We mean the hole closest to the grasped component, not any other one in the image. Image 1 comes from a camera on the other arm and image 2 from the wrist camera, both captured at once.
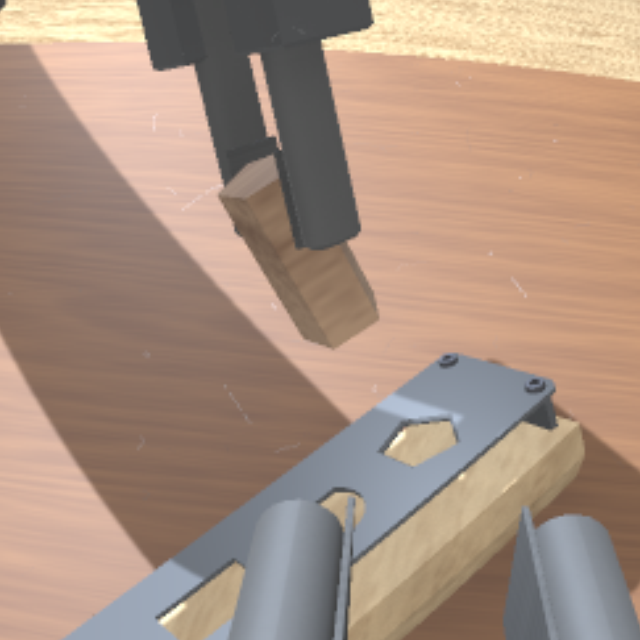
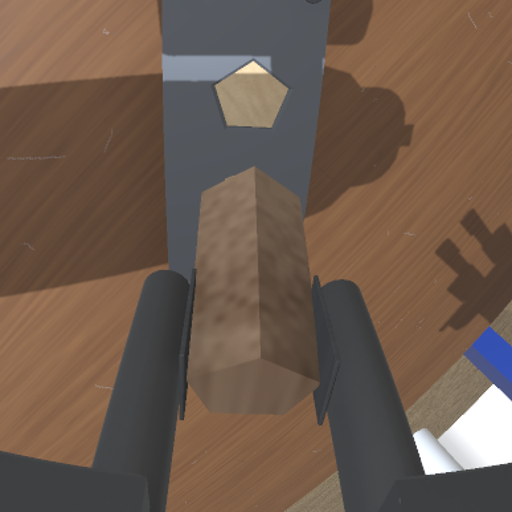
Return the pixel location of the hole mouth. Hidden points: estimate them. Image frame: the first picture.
(420, 438)
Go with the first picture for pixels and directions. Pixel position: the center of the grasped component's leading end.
(343, 320)
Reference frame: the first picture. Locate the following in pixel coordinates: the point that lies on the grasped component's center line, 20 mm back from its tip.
(309, 260)
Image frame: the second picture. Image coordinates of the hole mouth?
(251, 99)
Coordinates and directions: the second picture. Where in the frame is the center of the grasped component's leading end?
(249, 206)
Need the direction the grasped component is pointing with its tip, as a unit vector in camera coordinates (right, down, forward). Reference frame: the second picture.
[0.03, -0.67, 0.75]
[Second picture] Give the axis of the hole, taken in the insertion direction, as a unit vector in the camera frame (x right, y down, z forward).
[0.03, -0.53, 0.85]
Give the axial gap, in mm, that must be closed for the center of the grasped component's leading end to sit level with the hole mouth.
45.3 mm
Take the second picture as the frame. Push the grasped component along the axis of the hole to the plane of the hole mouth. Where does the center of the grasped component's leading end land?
(246, 129)
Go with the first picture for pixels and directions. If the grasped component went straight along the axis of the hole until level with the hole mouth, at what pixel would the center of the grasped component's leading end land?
(393, 457)
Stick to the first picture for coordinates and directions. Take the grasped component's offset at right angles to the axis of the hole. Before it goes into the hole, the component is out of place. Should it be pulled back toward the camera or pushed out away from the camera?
Pushed out
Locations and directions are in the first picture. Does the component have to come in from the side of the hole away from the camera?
No
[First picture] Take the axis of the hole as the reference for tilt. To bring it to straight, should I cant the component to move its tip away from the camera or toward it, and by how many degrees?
Tip toward the camera, 5°
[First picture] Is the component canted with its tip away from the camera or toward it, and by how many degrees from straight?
Tip away from the camera, 5°
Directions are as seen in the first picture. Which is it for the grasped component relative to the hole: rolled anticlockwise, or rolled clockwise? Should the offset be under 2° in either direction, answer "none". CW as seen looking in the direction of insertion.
none
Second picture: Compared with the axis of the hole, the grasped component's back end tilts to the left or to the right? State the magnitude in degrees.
1° left
